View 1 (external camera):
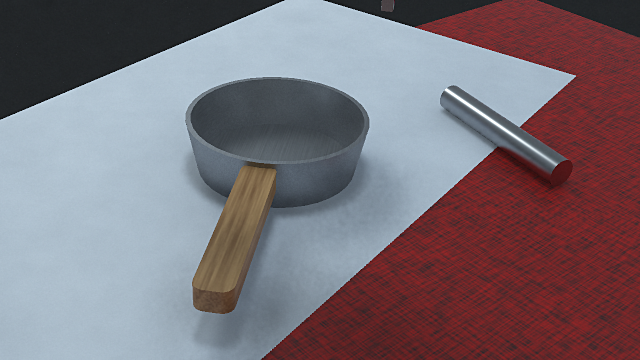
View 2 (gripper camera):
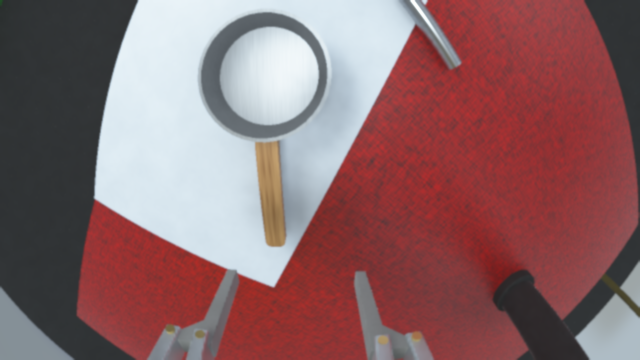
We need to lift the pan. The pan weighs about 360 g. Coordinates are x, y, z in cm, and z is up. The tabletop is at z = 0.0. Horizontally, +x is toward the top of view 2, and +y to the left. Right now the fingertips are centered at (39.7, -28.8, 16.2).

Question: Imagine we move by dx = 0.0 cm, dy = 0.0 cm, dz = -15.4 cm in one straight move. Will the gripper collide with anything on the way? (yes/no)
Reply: yes
